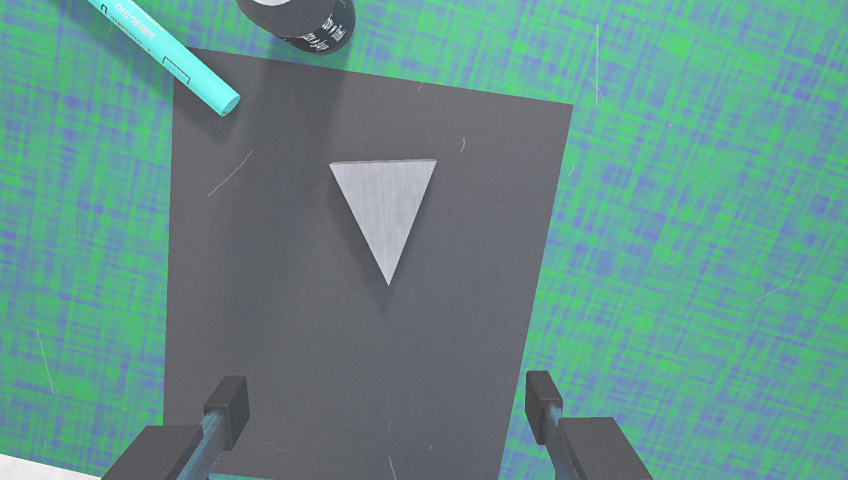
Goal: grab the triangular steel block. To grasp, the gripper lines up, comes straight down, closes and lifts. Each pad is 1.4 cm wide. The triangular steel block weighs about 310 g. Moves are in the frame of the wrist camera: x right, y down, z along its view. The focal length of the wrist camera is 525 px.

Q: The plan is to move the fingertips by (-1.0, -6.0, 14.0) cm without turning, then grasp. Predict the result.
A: It's held firmly, and lifts cleanly.
